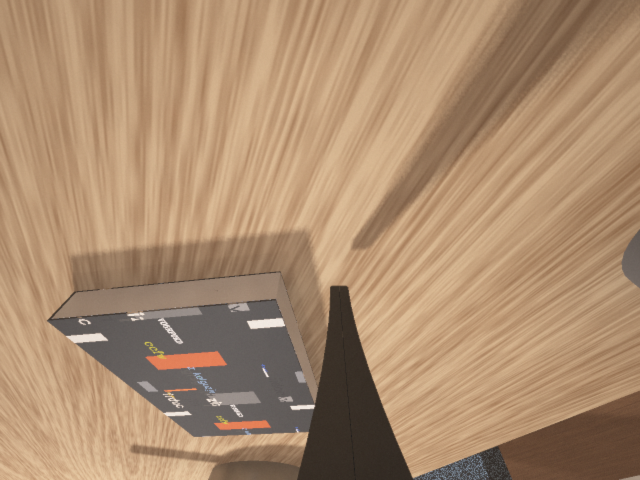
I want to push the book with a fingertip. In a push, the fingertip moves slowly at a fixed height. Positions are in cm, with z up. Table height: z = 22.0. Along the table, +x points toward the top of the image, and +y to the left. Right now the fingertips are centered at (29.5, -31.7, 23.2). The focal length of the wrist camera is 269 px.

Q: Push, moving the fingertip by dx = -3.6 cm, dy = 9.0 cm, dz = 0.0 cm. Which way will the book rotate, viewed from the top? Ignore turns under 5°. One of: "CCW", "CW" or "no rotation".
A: CCW

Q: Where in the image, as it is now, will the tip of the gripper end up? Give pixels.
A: (184, 328)

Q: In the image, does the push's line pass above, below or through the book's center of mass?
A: Above it
